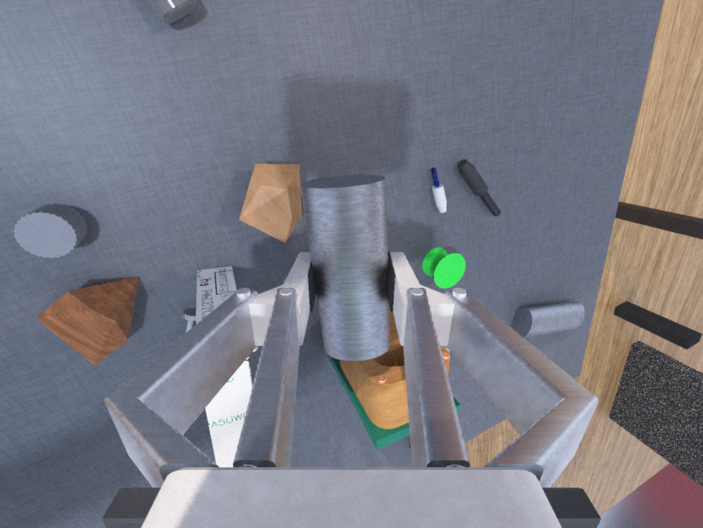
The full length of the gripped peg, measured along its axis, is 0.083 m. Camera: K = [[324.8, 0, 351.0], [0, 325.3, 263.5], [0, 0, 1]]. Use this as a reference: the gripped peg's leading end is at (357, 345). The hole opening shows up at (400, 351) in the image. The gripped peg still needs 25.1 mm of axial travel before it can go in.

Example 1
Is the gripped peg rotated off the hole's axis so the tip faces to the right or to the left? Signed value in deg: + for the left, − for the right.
-1
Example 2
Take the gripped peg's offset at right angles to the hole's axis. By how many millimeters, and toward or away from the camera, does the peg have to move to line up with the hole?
25.0 mm away from the camera.
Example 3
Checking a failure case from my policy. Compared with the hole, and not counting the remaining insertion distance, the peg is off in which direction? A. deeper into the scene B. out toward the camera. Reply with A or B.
B
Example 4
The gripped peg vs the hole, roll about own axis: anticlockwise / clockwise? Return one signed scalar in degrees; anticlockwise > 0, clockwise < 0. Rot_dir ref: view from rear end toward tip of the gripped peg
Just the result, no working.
-23
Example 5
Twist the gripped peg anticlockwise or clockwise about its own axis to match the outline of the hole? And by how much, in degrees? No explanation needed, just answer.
anticlockwise, 23 degrees
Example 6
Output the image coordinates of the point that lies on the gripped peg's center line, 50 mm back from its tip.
(349, 257)
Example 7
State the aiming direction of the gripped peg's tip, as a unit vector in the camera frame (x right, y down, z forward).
[0.08, 0.89, 0.45]
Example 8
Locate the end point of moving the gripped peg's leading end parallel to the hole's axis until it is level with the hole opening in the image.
(359, 382)
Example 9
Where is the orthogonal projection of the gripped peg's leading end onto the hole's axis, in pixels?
(401, 316)
